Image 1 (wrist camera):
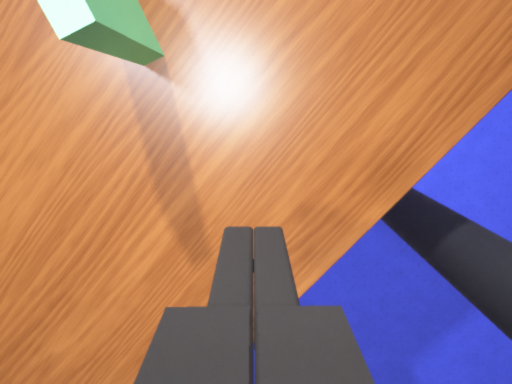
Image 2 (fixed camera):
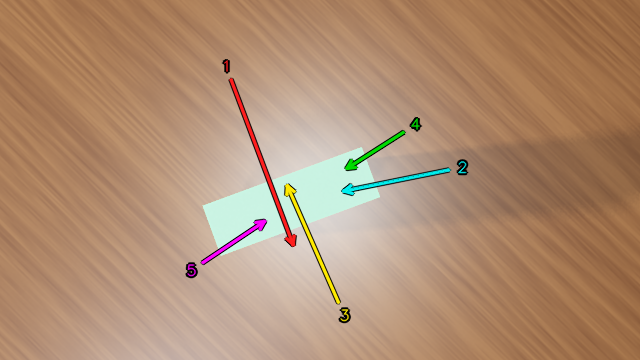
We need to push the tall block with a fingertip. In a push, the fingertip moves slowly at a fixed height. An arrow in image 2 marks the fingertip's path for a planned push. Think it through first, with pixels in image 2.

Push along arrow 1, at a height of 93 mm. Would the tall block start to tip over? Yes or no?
Center of mass: [295, 200]
Path: [231, 79] to [293, 244]
The push is 93 mm up, and the edge of the base is 10 mm past the center of mass.
Tipping takes table friction over about 0.1, and most tables have more.
Answer: Yes
